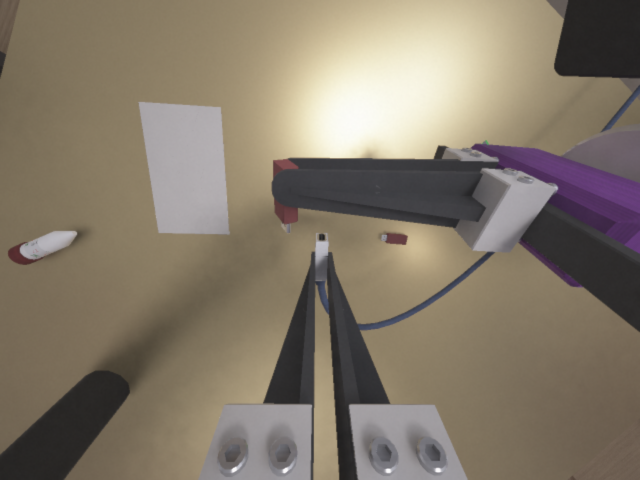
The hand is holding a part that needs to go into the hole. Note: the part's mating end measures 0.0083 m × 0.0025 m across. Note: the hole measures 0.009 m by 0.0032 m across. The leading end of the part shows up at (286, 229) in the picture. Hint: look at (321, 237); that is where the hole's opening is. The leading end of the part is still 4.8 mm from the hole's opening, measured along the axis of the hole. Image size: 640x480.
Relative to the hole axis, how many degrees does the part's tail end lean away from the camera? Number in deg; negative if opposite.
-11

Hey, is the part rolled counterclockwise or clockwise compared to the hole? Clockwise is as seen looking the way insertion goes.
counterclockwise

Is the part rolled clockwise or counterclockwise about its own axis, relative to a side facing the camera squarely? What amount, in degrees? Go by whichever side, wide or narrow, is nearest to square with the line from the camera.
Unclear from this view: somewhere between 13° counterclockwise and 42° counterclockwise. I'd look again from closer, or from another side.

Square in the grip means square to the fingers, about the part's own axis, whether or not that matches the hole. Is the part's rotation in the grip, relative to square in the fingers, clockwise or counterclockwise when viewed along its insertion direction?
Counterclockwise

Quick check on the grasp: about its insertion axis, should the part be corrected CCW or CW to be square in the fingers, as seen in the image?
CW

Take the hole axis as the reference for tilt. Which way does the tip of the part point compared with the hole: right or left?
Left

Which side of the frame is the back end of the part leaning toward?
Right

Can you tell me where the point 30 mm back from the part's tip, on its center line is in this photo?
(285, 171)

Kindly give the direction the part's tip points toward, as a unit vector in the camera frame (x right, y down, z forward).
[-0.08, 0.81, 0.58]

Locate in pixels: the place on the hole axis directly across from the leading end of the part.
(322, 228)

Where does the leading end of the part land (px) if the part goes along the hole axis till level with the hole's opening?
(286, 237)

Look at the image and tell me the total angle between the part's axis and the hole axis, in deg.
11°
